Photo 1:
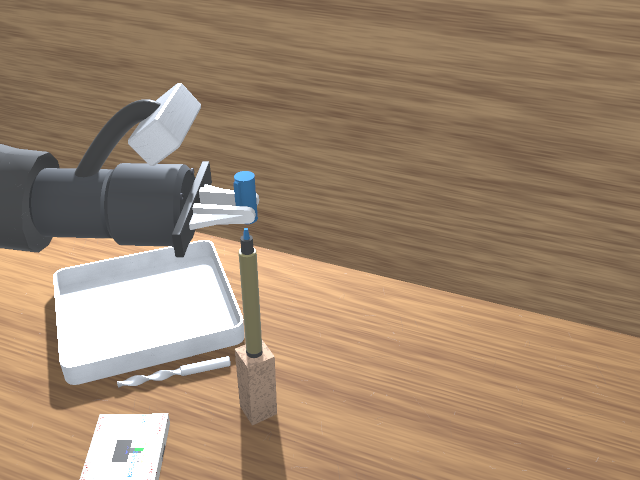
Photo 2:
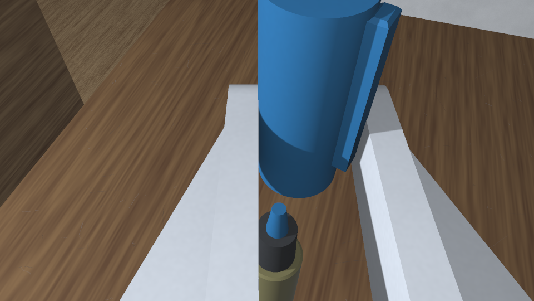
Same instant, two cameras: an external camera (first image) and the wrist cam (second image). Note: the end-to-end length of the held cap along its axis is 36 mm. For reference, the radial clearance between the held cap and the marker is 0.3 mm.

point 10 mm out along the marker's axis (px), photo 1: [245, 217]
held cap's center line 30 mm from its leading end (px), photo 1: [244, 183]
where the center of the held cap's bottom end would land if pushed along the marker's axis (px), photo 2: [292, 197]
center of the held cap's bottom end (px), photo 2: [296, 165]

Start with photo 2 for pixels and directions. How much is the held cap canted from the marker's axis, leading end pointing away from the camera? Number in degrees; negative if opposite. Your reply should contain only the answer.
1

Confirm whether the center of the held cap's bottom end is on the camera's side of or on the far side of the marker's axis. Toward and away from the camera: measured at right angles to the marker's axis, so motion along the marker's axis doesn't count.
far side

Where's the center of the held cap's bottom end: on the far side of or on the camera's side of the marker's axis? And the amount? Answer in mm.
far side, 3.0 mm

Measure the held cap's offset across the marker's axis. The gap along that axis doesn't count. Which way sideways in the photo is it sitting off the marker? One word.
right

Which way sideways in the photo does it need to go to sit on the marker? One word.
left
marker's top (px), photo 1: [245, 229]
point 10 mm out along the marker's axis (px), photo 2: [281, 180]
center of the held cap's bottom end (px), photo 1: [248, 219]
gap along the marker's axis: 11.0 mm
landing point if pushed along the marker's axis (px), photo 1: [248, 231]
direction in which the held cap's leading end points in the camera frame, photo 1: [0.02, 0.82, 0.57]
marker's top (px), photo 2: [279, 208]
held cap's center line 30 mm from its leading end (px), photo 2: [314, 25]
